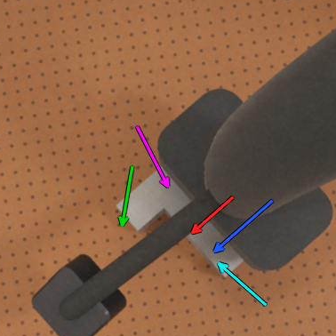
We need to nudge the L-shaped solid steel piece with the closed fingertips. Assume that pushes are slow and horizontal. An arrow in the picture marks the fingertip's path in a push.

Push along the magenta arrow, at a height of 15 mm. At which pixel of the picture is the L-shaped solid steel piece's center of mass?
(183, 218)

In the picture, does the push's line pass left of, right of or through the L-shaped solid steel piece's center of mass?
Through it

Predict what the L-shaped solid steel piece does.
It slides along with almost no turn.
